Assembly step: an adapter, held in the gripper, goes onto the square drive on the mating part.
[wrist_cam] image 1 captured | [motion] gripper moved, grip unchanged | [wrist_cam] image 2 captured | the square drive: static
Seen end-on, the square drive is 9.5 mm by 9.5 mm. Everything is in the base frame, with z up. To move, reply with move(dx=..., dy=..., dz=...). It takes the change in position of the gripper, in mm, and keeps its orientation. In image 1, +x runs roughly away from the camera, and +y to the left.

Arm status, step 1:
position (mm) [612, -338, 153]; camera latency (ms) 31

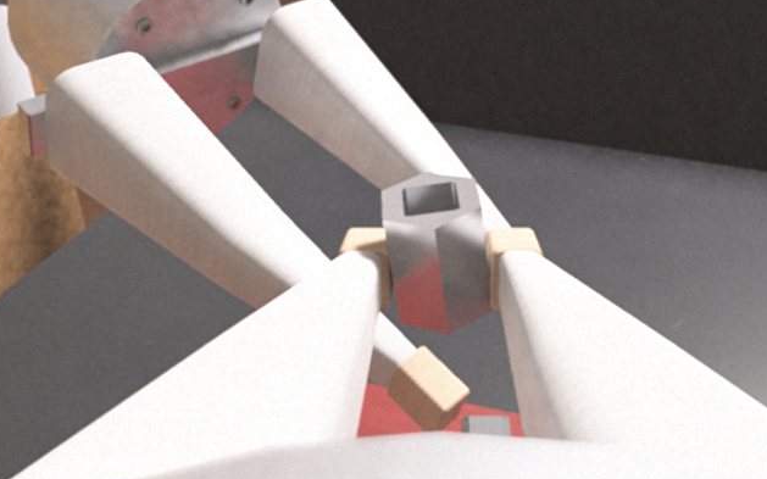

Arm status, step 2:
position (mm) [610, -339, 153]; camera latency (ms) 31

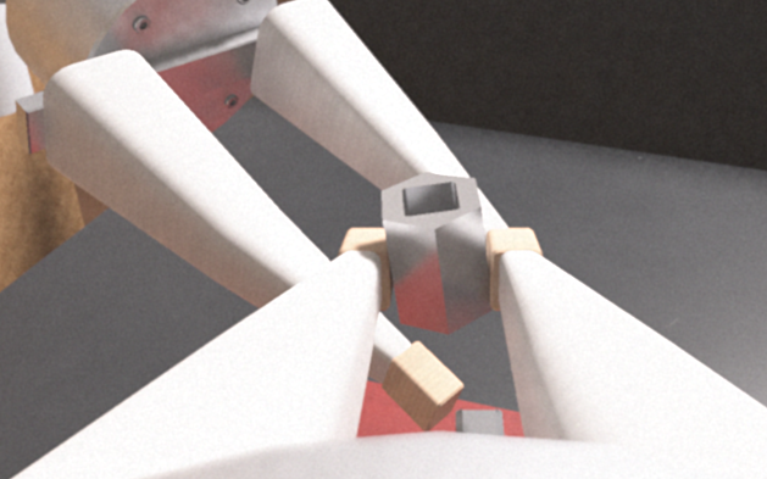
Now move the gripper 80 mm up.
move(dx=0, dy=0, dz=80)

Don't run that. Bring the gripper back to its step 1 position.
move(dx=2, dy=1, dz=0)
